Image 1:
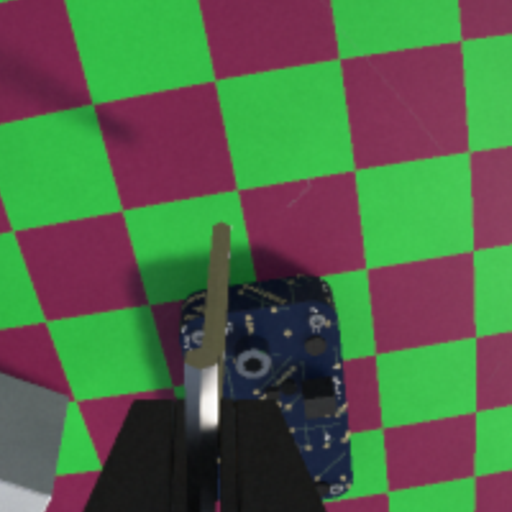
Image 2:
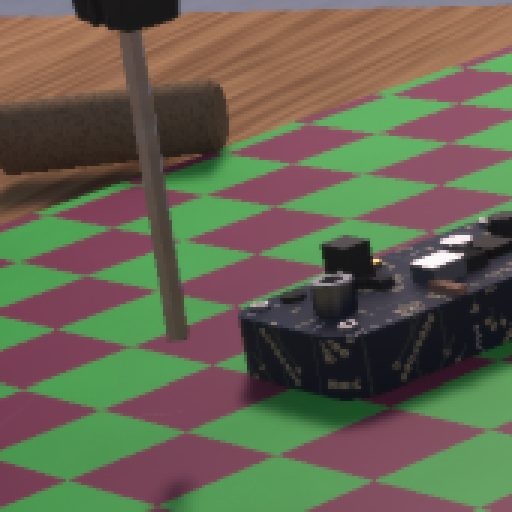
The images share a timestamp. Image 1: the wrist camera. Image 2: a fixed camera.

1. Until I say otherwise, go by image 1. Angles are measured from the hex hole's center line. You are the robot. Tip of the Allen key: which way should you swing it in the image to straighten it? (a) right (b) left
b
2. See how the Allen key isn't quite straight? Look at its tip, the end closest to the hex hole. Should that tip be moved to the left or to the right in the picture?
Left
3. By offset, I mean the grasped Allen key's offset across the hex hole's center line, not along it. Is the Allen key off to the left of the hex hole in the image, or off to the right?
It's off to the left.
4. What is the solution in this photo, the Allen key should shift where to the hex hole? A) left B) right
B
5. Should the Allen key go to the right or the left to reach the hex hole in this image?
The right
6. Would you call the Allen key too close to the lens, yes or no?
Yes
